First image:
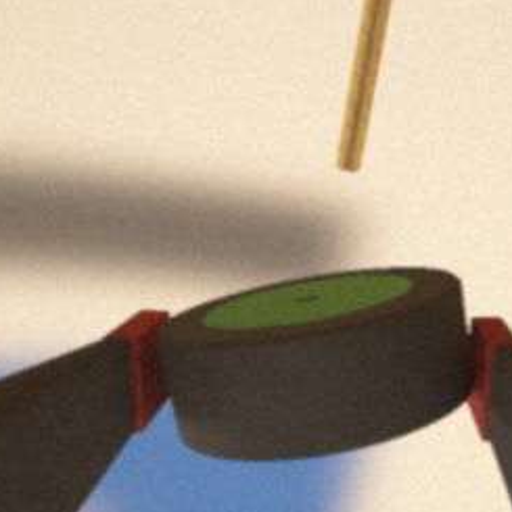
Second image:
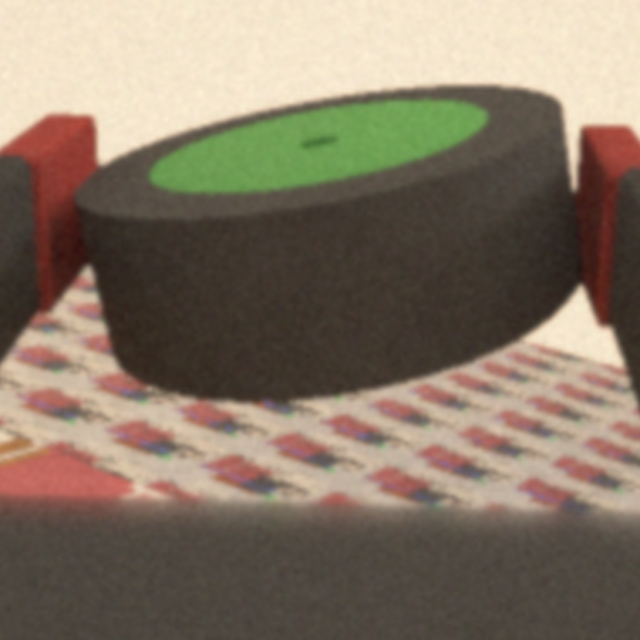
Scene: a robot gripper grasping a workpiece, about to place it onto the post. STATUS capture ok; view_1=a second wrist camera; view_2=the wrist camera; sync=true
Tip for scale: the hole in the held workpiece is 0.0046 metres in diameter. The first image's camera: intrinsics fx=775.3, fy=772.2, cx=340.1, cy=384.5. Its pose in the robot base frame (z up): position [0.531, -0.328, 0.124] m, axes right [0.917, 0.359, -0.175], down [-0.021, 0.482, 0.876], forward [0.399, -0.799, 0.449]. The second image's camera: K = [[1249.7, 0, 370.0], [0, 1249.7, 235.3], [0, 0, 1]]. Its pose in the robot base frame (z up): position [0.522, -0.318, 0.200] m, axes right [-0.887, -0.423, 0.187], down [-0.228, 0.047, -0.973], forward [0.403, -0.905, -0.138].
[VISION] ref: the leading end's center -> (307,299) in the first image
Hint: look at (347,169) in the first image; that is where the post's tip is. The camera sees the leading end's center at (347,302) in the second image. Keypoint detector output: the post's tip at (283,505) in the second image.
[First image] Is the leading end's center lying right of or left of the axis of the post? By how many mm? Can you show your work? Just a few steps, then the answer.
Leading end at (307,299), post at (347,169)
Gap along the axis ≈ 23.8 mm
Pushed straight on, it lands at (330,162)
Its miss has a component of 17.5 px left
Scale that way ≈ 6.32 px/mm
Offset = 17.5 / 6.32 = 2.8 mm
Final answer: 2.8 mm left

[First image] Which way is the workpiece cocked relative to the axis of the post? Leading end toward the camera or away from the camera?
Away

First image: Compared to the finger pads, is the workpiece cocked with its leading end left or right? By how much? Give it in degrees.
10 degrees left

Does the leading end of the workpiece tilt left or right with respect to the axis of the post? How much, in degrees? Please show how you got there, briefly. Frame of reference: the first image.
Leading end at (307,299)
10 mm back along its center line: (317,353)
If it were straight, that would be at (298,350)
The difference has a component of 19.0 px right
At about 5.6 px/mm, that's 19.0 / 5.6 = 3.4 mm
Its back end leans asin(3.4 / 10) = 20° that way, so its leading end points left
Final answer: 20 degrees left
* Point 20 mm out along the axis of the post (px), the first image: (326,287)
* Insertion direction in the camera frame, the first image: [0.18, -0.88, -0.45]
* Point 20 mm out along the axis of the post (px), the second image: (315,336)
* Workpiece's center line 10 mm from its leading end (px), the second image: (332,219)
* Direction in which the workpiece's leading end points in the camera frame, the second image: [0.17, 0.94, 0.28]
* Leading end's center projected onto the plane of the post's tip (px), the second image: (309,500)
